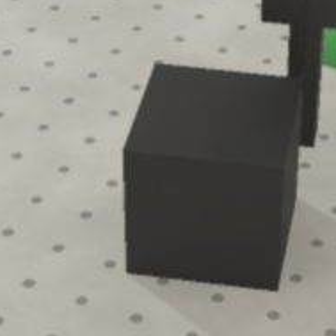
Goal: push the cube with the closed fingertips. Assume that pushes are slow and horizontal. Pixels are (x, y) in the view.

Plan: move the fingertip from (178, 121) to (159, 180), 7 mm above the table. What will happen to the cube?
It slides, and turns counterclockwise by about 10° (seen from above).
